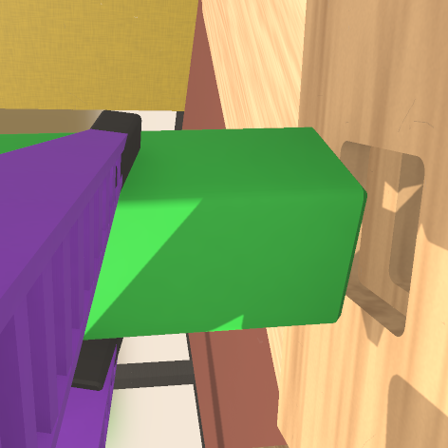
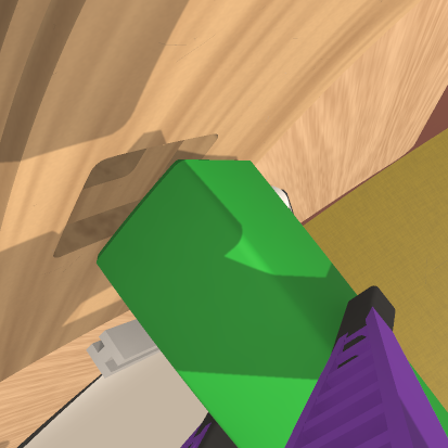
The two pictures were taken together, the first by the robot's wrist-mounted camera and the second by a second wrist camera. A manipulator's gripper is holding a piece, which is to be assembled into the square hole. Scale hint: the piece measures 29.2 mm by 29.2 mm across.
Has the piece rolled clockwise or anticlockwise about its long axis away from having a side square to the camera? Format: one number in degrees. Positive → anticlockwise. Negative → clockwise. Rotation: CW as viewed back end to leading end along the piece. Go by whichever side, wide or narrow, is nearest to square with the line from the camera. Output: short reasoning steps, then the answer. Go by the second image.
Across its leading end, its midline runs from (136, 245) to (214, 159)
Square to the camera, that would run from (122, 245) to (224, 165)
So it's rolled about 29° anticlockwise
Answer: 29
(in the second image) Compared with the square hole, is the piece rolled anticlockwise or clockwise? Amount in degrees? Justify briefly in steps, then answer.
Across its leading end, its midline runs from (136, 245) to (214, 159)
Matched to the square hole, that would run from (149, 241) to (201, 161)
So it's rolled about 17° clockwise
Answer: Clockwise, 17°
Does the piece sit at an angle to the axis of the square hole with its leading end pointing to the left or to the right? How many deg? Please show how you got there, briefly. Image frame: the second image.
Leading end at (172, 204)
30 mm back along its center line: (259, 316)
If it were straight, that would be at (253, 321)
The difference has a component of 7.5 px to the right
At about 4.97 px/mm, that's 7.5 / 4.97 = 1.5 mm
Its back end leans asin(1.5 / 30) = 3° that way, so its leading end points to the left
Answer: Left, 3°
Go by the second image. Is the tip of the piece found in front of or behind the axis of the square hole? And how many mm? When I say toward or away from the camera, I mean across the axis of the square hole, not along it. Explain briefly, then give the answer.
The second image: leading end at (172, 204), square hole at (133, 194)
The first image: leading end at (328, 221), square hole at (369, 230)
Let g be the gap along the axis, d the offset away from the second image's camera, and s the offset to the right in the second image
s ≈ 5.6 mm
In the second image it looks 6.4 mm out along the axis: 0.92 g + 0.39 d - 0.01 s = 6.4
In the first image it looks -2.0 mm across the axis (down is positive): -0.9 d + 0.44 s = -2.0
Solving: g = 4.9 mm, d = 5.0 mm
Answer: Behind, 5.0 mm
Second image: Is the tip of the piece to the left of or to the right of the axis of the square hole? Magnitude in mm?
Right, 5.6 mm
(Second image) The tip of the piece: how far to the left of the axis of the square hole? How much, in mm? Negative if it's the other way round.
-5.6
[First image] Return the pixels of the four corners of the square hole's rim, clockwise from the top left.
(341, 139), (426, 158), (403, 342), (328, 281)
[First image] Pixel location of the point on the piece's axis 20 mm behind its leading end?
(228, 225)
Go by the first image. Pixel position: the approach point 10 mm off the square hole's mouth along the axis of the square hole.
(318, 231)
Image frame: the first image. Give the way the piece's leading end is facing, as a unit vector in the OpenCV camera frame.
[0.99, -0.05, 0.12]
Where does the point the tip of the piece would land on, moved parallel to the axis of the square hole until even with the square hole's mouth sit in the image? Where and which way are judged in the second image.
(160, 186)
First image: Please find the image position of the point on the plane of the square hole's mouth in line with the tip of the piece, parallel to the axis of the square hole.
(351, 221)
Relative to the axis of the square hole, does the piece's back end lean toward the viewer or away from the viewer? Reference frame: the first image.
Away
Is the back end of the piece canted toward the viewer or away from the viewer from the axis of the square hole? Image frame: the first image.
Away
